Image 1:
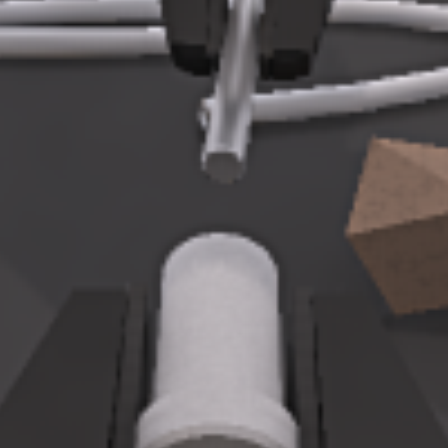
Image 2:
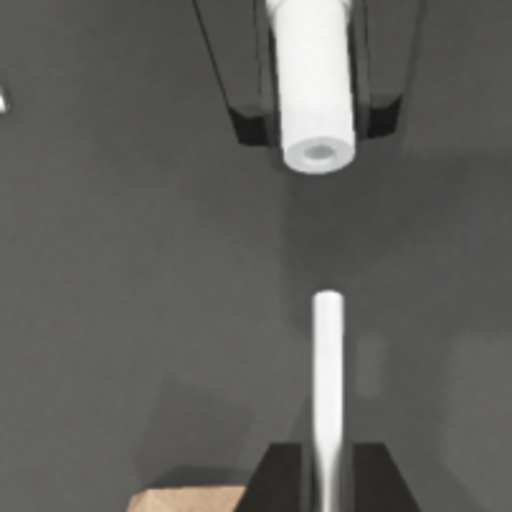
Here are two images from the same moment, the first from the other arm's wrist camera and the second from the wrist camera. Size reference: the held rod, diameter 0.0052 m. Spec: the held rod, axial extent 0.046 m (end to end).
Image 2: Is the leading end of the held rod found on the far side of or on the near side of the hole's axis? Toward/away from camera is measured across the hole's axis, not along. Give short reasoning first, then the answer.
Image 2: tip at (328, 295), hole at (319, 155)
Image 1: tip at (222, 166), hole at (220, 280)
Let g be the gap along the axis, d the offset away from image 2's camera, and s the offset to the right in image 2
s ≈ -0.1 mm
In image 2 it looks 21.7 mm out along the axis: 0.89 g + 0.45 d = 21.7
In image 1 it looks 13.6 mm out along the axis: 0.63 g - 0.78 d + 0.02 s = 13.6
Solving: g = 23.6 mm, d = 1.6 mm
So: Far side

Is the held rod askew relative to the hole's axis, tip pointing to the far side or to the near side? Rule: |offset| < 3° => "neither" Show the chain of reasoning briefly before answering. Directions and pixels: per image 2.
If it were straight, the held rod would be seen about 73° from end-on
It's seen about 75° from end-on
Its tail end leans 75 - 73 = 2° to the far side, so its tip points to the near side
So: neither

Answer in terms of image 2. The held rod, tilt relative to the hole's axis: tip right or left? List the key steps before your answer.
Tip at (328, 295)
30 mm back along its center line: (327, 466)
If it were straight, that would be at (339, 465)
The difference has a component of 12.5 px left
At about 5.64 px/mm, that's 12.5 / 5.64 = 2.2 mm
Its tail end leans asin(2.2 / 30) = 4° that way, so its tip points right
So: Right

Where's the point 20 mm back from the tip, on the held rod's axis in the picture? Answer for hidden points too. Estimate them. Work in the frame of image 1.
(235, 85)

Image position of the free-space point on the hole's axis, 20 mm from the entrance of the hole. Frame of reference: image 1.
(222, 172)

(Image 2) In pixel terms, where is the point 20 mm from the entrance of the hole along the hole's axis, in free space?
(327, 272)

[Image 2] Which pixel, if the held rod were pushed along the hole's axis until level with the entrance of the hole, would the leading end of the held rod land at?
(319, 159)

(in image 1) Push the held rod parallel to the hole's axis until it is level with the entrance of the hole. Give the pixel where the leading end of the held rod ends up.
(220, 290)

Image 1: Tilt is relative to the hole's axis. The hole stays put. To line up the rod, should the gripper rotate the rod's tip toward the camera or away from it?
Rotate the tip 2° away from the camera.
